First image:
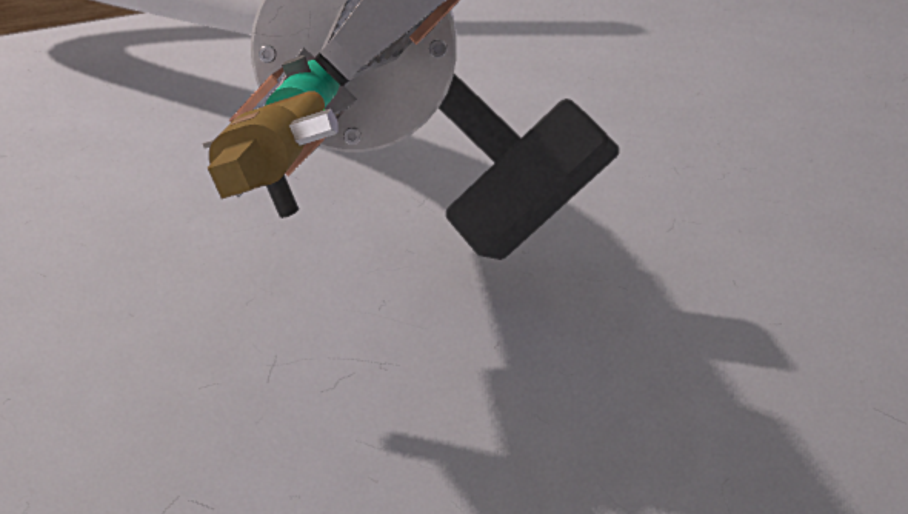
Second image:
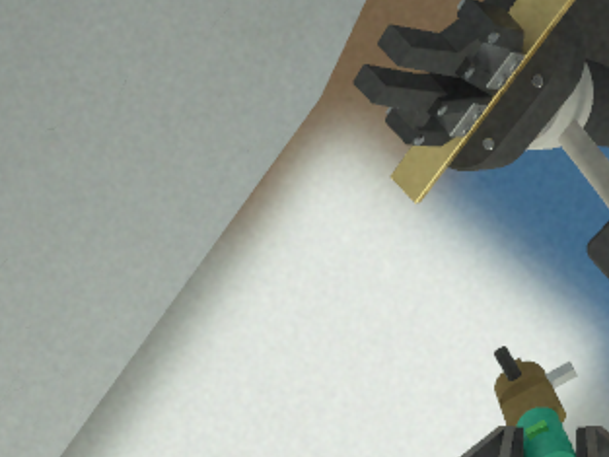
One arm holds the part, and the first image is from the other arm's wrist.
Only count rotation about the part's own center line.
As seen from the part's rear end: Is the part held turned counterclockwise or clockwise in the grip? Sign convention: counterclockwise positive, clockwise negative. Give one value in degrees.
26
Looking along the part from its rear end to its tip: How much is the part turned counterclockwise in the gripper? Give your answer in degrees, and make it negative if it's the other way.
26
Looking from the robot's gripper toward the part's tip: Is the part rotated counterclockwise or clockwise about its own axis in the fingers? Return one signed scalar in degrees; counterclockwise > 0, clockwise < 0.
26
